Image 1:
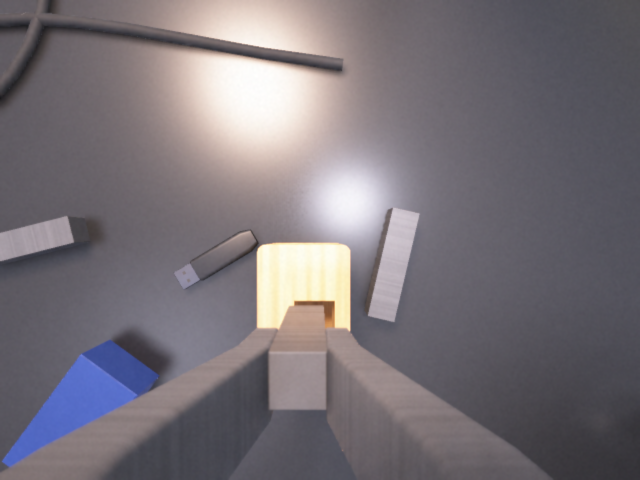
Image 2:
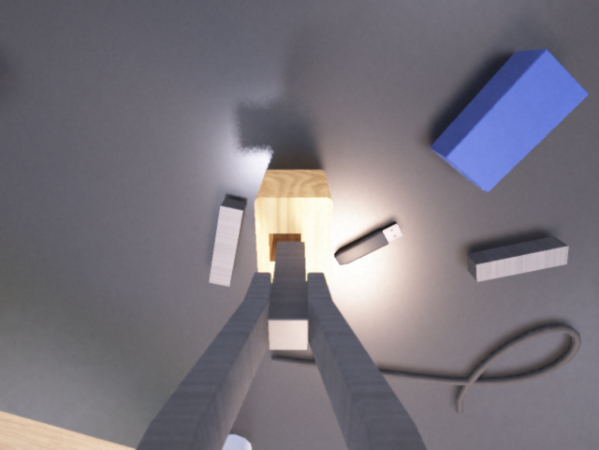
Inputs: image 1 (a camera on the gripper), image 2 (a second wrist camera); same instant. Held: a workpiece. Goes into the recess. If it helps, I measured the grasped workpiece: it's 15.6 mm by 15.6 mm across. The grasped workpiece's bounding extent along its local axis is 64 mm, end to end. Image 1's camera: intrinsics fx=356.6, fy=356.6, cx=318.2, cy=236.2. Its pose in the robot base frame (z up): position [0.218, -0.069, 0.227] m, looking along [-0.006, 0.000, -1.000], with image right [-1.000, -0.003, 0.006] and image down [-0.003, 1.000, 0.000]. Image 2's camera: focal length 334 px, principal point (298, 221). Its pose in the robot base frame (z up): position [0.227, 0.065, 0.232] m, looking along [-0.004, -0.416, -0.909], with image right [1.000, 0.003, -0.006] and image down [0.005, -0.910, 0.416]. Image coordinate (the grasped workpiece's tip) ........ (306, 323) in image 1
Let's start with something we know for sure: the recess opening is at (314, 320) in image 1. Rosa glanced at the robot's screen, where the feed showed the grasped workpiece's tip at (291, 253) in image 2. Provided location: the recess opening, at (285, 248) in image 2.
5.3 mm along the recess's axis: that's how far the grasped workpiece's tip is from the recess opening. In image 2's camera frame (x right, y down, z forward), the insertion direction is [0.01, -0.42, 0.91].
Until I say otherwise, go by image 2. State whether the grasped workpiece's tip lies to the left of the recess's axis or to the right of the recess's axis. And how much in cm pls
Right, 0.37 cm
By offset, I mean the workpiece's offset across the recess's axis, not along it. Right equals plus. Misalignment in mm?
3.7 mm
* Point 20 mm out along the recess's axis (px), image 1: (314, 332)
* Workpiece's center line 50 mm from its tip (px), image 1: (300, 362)
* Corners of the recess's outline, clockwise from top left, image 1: (294, 300), (335, 300), (334, 341), (293, 341)
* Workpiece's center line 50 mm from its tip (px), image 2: (289, 311)
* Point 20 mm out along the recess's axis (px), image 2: (283, 266)
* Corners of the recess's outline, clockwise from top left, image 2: (268, 233), (301, 233), (301, 262), (269, 262)
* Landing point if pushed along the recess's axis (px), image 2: (291, 248)
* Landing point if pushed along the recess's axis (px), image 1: (306, 320)
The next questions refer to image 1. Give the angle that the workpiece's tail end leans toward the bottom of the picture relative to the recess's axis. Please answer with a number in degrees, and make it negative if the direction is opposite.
0
